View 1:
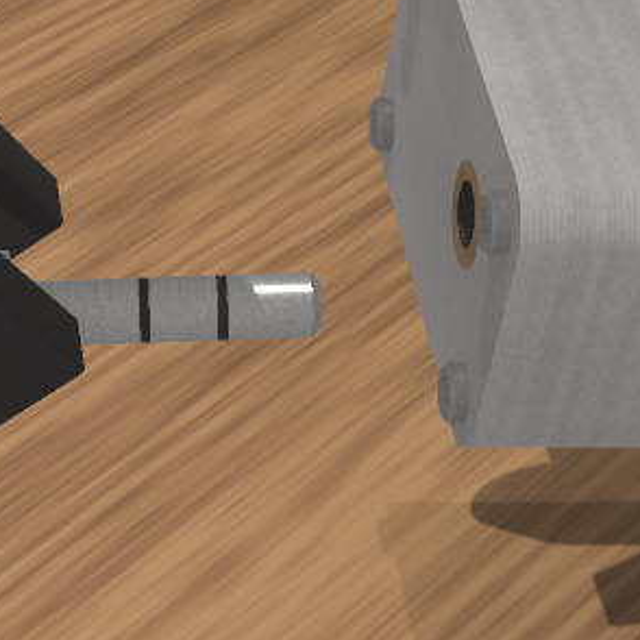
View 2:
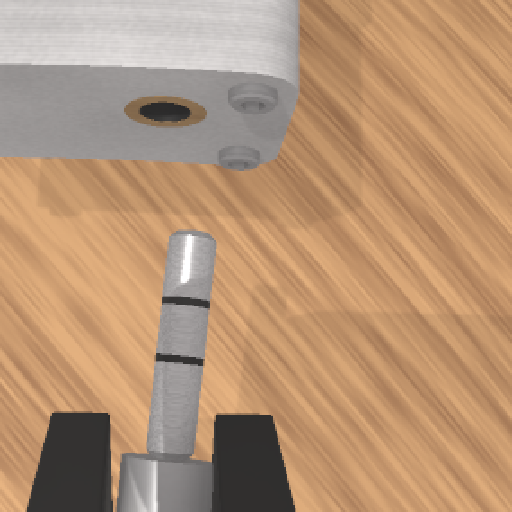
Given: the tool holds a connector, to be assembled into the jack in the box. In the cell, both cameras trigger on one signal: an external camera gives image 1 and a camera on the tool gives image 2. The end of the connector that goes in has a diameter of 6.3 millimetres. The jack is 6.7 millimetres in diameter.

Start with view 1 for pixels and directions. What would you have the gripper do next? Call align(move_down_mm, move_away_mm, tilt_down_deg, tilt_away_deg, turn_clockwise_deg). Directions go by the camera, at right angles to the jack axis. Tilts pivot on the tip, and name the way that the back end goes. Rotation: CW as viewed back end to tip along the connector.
align(-8.8, -1.8, -2, -6, 0)
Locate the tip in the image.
(319,304)
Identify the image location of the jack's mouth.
(466,214)
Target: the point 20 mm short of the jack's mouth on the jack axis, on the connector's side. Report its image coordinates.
(260,213)
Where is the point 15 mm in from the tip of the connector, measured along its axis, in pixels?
(164,309)
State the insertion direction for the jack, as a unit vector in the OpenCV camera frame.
[1.00, 0.00, 0.07]
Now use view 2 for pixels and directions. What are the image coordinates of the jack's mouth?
(165,112)
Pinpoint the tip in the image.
(193,232)
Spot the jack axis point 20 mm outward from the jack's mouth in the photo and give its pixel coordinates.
(157,262)
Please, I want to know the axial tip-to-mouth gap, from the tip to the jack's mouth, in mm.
13.9 mm
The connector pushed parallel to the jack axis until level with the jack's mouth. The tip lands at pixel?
(198,135)
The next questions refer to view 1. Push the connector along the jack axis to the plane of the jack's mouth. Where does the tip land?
(461,304)
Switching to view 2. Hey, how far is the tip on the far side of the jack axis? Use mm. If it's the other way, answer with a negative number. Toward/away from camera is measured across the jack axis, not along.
+7.8
